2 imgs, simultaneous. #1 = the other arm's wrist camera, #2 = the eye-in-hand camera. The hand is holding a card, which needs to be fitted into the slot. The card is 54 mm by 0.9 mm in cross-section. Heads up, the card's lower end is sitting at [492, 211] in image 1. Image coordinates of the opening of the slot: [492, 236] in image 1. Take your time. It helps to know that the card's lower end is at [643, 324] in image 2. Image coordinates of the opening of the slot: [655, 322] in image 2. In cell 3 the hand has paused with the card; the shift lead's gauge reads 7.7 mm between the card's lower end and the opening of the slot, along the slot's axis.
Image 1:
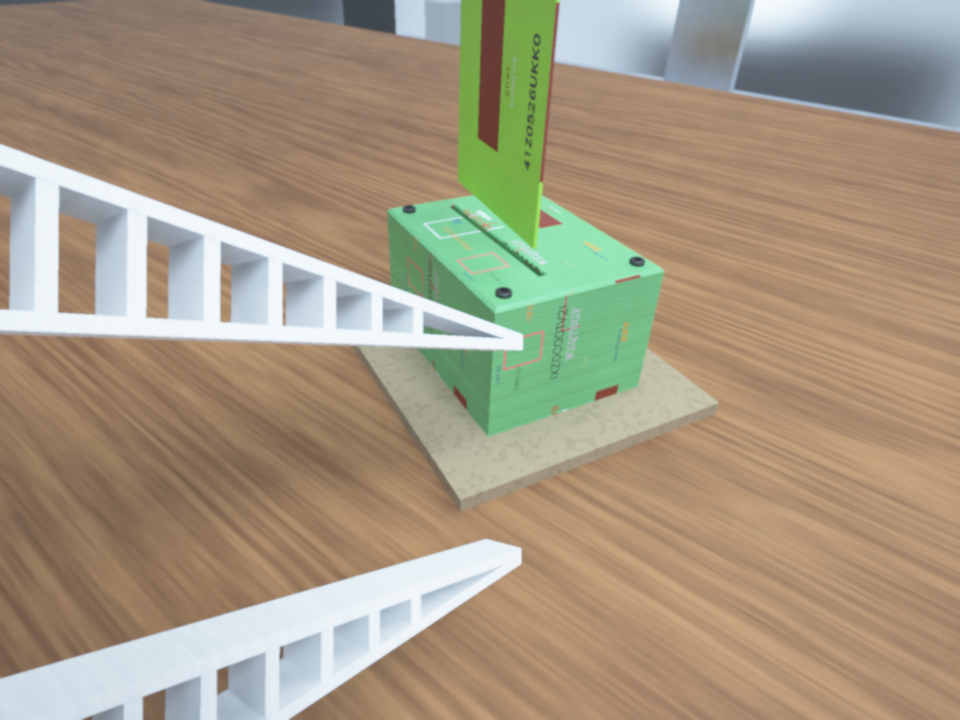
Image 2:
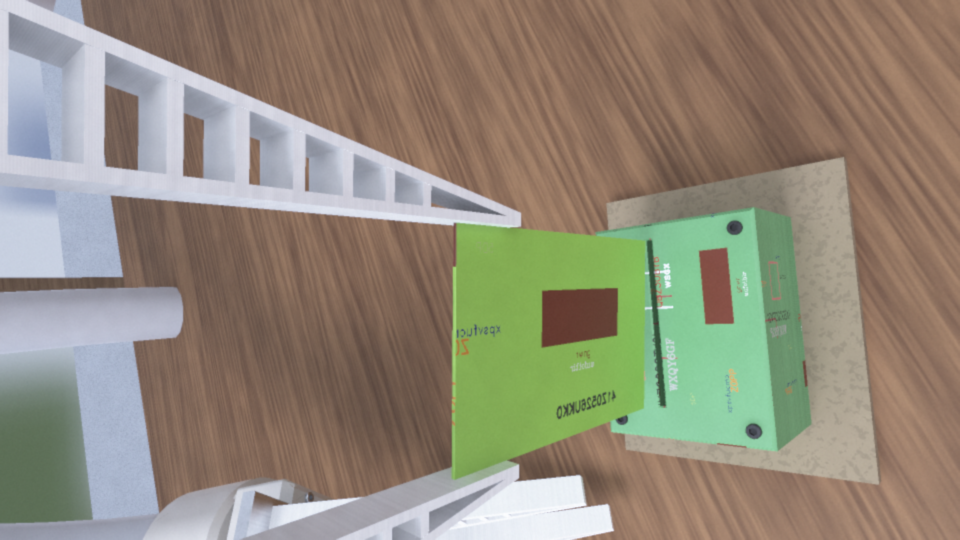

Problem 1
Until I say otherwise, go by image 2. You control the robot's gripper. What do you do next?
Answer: Roll the card 5° counterclockwise, as seen from its back end. Then guide it straight in.
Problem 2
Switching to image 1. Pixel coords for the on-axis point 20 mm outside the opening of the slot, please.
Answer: [495, 169]
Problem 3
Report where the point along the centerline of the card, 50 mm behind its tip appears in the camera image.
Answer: [502, 16]
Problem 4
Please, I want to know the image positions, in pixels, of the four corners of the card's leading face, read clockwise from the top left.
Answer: [459, 183], [462, 182], [533, 247], [530, 247]
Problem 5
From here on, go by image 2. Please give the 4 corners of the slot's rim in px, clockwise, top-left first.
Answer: [645, 241], [651, 240], [665, 405], [659, 404]
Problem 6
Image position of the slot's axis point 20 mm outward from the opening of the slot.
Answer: [625, 326]
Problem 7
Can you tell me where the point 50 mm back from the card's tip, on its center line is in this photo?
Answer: [553, 337]
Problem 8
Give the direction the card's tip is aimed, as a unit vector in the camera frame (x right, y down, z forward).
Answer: [0.68, 0.01, 0.73]
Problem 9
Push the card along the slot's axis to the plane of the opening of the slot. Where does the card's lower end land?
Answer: [654, 322]
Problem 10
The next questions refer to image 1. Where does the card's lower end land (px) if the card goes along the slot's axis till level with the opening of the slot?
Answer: [491, 236]
